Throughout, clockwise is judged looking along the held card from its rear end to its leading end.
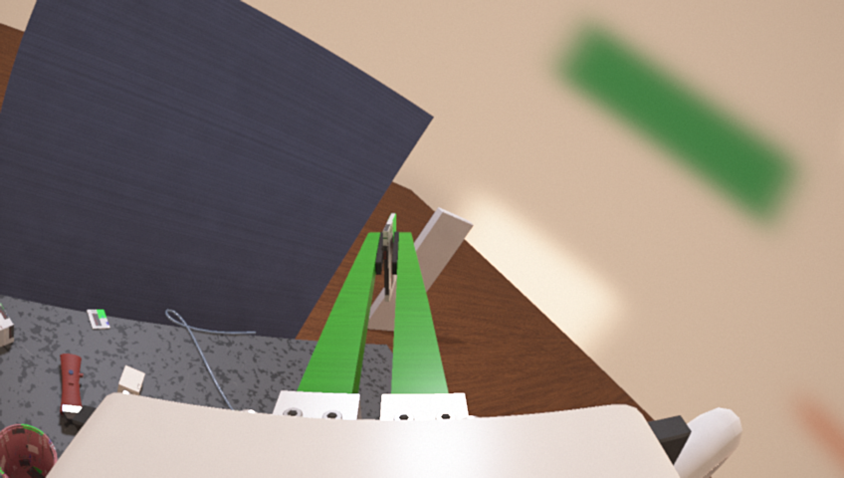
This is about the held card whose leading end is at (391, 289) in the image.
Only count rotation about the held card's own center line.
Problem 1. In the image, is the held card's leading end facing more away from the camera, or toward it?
away
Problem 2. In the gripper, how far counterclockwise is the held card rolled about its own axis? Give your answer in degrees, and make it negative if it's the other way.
-6
